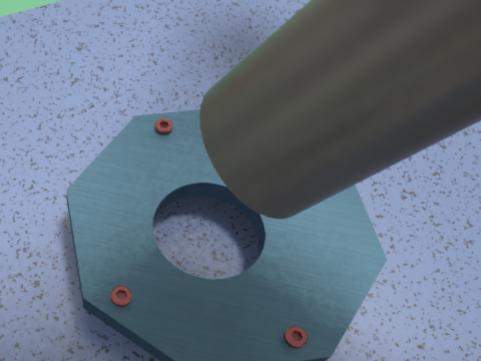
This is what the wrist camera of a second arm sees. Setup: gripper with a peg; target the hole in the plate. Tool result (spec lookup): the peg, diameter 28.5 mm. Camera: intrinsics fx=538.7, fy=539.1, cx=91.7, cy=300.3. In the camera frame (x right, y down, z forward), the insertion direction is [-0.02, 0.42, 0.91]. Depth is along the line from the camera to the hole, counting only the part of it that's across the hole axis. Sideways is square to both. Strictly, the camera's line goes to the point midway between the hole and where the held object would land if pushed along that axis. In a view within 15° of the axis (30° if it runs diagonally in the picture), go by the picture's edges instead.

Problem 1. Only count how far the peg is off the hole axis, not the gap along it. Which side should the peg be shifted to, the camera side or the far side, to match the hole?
The far side, 7.3 mm.
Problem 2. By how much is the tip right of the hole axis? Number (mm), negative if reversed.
2.8
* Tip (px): (257, 148)
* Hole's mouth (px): (208, 228)
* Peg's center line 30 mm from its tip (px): (418, 40)
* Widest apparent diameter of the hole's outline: 114 px
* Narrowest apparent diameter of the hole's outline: 94 px
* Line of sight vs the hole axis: 34.6°
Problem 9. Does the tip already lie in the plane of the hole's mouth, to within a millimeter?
No
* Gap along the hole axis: 40.2 mm
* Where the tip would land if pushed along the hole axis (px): (210, 254)
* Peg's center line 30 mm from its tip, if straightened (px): (323, 1)
